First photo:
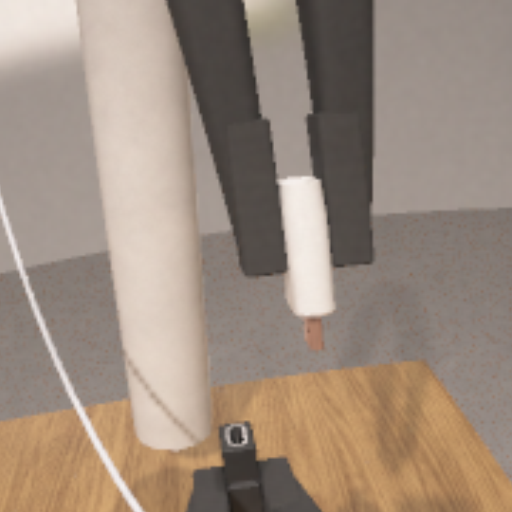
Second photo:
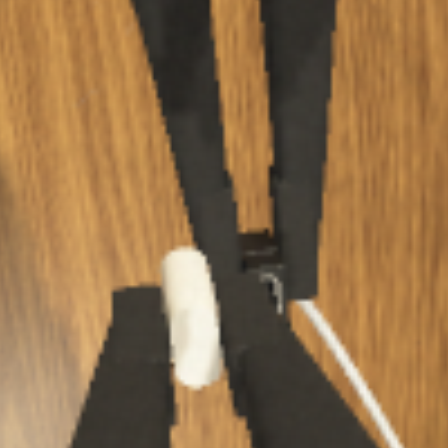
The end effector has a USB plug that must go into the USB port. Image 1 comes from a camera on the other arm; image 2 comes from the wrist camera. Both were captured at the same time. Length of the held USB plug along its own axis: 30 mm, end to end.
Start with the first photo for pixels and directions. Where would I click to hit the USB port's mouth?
(236, 435)
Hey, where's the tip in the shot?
(314, 343)
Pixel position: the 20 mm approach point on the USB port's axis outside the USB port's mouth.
(224, 350)
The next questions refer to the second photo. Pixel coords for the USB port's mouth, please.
(269, 299)
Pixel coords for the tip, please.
(183, 271)
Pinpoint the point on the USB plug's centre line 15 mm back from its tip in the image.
(189, 306)
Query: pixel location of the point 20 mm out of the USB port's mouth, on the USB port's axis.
(284, 342)
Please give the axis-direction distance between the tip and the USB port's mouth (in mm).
24.9
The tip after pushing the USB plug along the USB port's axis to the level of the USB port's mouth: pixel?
(175, 225)
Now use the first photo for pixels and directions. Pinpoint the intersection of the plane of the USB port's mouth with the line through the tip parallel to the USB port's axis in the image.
(323, 461)
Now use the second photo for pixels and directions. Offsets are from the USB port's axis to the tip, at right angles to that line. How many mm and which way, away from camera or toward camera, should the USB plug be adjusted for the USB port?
19.5 mm away from the camera.
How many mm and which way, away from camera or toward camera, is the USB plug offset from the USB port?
19.5 mm toward the camera.
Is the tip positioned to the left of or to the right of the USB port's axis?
Left
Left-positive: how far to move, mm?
-13.3 mm
